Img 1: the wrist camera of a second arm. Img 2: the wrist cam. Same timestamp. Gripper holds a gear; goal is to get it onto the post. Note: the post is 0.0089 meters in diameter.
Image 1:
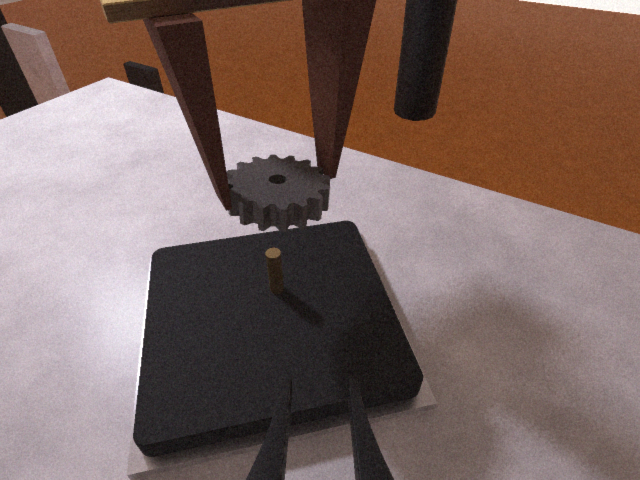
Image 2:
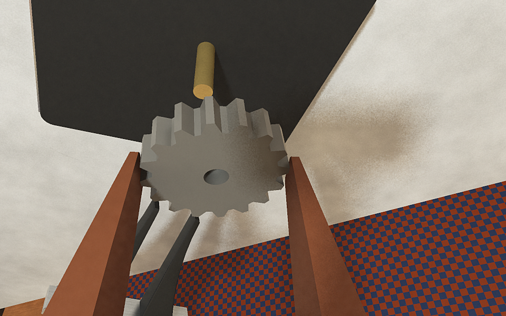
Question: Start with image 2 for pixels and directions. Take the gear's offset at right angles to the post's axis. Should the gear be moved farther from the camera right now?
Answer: Yes

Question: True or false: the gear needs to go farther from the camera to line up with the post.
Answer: True

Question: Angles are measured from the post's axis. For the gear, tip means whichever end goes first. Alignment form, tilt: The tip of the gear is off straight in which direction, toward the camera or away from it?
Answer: The tip is off straight by 2° away from the camera.

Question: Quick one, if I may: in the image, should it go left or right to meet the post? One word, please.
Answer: left

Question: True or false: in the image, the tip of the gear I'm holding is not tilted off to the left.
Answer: False

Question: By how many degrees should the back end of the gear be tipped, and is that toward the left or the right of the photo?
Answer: 5°, toward the left.
